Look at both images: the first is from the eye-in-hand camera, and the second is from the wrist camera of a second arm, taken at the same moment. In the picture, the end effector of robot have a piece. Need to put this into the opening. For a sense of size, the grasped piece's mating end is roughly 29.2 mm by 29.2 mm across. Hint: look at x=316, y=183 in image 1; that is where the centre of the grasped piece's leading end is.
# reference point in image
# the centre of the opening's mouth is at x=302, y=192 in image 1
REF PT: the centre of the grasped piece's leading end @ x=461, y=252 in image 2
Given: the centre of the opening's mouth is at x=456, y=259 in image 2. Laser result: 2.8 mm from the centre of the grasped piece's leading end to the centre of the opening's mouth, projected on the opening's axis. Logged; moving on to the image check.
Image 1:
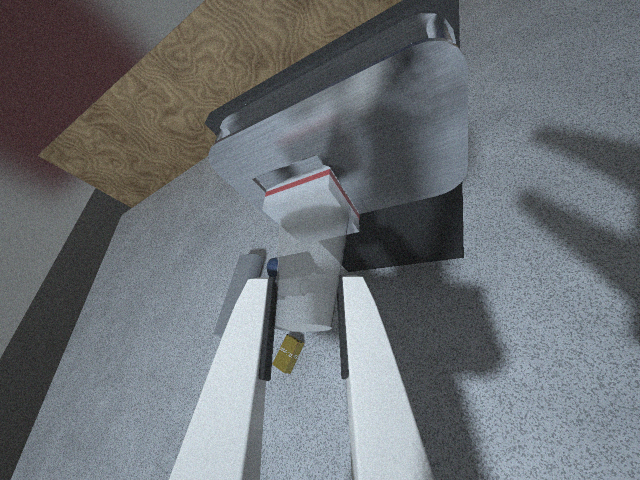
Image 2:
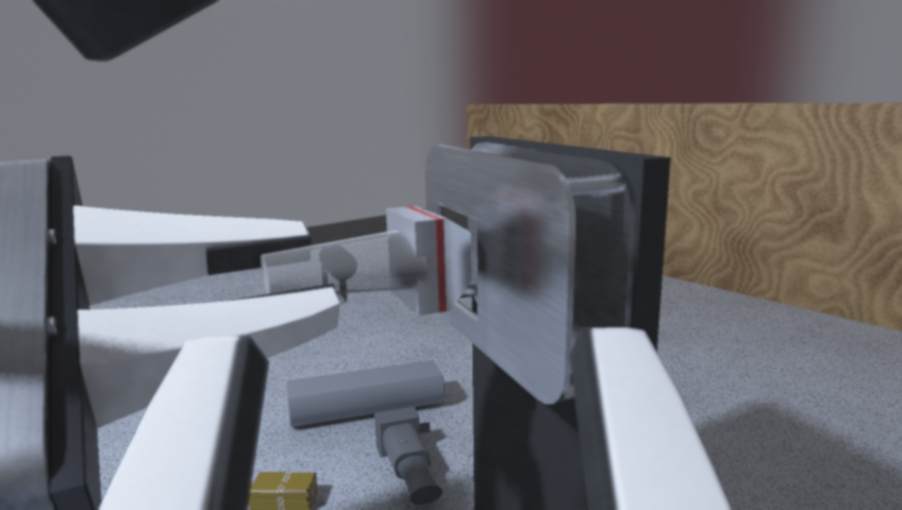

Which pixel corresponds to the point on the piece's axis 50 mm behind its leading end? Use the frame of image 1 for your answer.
x=305, y=289
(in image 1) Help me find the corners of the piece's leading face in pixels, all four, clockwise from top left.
x=292, y=176, x=324, y=164, x=340, y=189, x=310, y=198
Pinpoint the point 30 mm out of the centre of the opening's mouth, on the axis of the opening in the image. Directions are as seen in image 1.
x=295, y=245
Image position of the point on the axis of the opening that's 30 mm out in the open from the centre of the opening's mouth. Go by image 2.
x=373, y=269
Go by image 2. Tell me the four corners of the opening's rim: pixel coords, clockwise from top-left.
x=438, y=205, x=475, y=221, x=476, y=318, x=440, y=291
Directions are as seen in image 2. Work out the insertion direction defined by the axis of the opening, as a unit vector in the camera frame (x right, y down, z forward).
[0.93, -0.11, 0.36]
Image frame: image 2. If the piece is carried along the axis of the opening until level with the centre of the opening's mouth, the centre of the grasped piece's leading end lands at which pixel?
x=469, y=251
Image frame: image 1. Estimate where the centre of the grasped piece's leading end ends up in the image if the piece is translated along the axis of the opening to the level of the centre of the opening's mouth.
x=317, y=178
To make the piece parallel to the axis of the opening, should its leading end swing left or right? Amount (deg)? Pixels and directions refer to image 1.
Right, 0.3°
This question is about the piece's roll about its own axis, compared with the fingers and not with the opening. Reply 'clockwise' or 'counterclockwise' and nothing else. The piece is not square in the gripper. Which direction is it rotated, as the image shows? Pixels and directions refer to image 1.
counterclockwise
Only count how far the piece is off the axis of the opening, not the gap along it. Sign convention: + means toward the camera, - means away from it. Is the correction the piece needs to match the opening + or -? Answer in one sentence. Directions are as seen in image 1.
The correction is -.
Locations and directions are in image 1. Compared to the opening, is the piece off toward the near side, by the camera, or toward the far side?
Toward the near side, 10.6 mm.
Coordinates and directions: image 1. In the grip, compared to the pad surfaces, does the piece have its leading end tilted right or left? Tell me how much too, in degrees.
Right, 4.9°
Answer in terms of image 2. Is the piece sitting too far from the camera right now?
No
